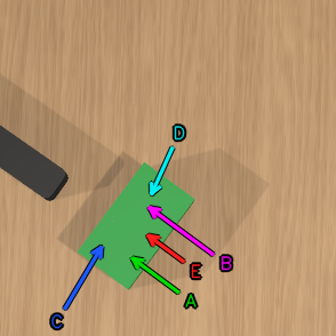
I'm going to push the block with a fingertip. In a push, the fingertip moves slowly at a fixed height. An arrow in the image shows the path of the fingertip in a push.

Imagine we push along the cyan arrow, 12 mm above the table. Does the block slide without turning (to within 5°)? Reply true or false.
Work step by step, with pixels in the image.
The push goes from (172, 148) to (151, 193).
In the image, it goes mostly down.
The center of mass is at (136, 226).
The push's line passes through the center of mass.
Pushing down, through the center of mass, slides it with almost no turn.
Answer: true
